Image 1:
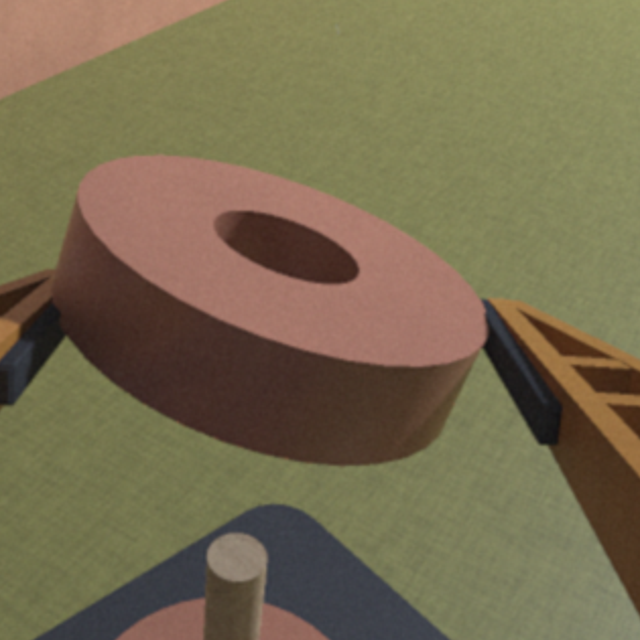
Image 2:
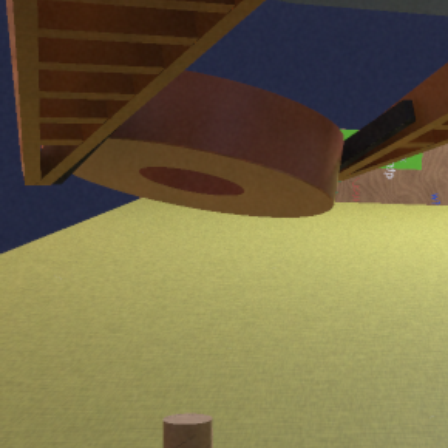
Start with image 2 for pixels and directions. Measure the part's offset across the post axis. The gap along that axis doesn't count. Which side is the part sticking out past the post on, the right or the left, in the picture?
right
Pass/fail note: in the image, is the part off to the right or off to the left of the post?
Off to the right
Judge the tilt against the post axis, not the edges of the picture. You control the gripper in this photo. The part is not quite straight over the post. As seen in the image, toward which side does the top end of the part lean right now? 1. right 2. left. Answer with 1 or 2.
1
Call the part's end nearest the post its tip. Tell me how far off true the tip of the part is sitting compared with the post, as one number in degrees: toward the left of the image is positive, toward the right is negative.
9°
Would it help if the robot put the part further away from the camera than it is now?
Yes
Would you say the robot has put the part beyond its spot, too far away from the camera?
No
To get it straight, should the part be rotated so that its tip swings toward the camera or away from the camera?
Away from the camera
